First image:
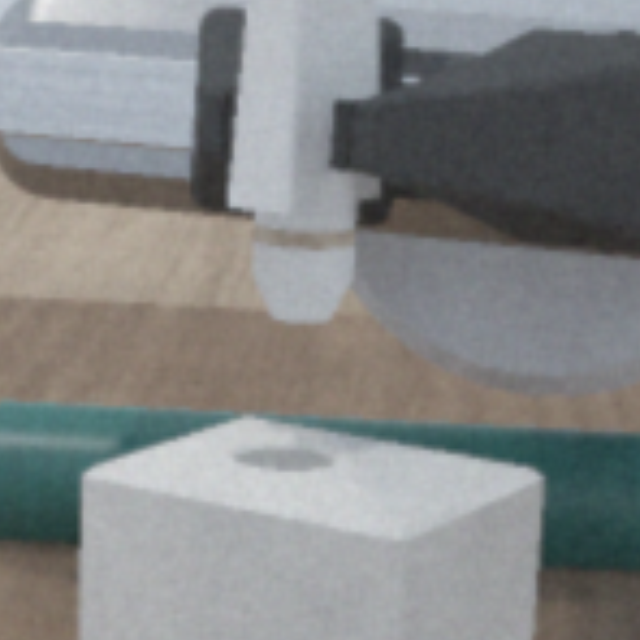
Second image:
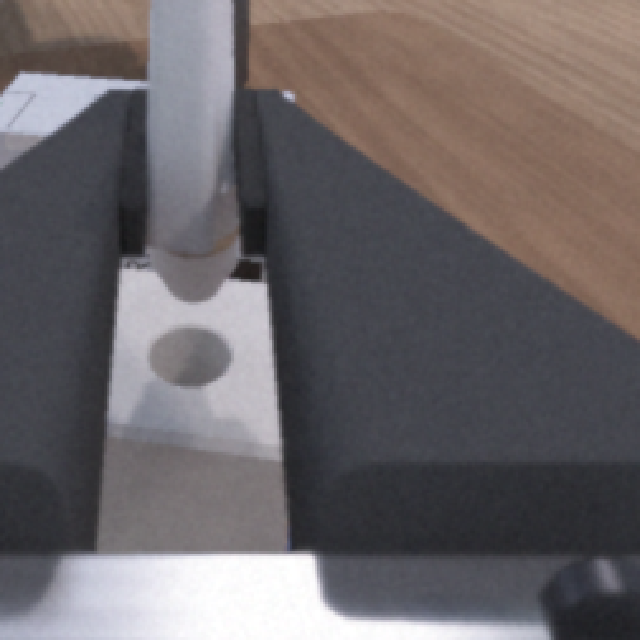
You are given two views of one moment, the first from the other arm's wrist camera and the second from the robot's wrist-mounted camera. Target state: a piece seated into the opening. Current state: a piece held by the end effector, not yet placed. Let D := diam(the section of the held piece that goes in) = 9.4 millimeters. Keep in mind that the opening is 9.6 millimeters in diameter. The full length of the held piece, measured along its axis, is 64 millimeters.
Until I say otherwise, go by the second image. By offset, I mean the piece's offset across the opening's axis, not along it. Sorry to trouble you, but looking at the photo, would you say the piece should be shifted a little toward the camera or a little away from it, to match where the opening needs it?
away
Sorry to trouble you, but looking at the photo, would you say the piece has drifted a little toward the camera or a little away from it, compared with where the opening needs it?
toward
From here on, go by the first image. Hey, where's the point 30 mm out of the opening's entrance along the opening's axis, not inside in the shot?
[298, 135]
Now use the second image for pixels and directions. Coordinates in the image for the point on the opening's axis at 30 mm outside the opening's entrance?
[189, 125]
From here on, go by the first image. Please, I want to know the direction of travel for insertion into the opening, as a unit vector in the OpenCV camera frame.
[-0.05, 0.97, 0.25]
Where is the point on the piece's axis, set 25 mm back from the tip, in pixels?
[312, 47]
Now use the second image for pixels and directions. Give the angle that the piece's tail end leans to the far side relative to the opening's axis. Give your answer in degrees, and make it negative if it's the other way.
-0.1
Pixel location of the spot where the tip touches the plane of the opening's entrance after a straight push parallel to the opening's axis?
[193, 377]
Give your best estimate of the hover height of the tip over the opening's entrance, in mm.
12.6 mm
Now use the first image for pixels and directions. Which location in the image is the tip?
[301, 317]
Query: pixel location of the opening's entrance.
[285, 456]
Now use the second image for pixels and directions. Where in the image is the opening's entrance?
[189, 353]
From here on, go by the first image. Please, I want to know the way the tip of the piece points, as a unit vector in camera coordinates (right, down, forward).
[-0.05, 0.97, 0.24]
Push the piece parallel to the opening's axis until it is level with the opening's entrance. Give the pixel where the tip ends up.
[295, 447]
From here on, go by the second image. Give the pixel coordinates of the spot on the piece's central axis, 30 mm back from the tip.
[193, 24]
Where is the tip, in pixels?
[193, 286]
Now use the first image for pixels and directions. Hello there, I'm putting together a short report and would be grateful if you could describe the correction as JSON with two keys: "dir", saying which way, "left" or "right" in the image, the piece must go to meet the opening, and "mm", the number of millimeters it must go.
{"dir": "left", "mm": 0.9}
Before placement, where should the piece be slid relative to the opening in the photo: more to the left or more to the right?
It should be slid more to the left.
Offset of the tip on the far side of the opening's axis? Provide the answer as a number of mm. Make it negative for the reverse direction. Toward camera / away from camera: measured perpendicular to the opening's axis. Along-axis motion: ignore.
3.6
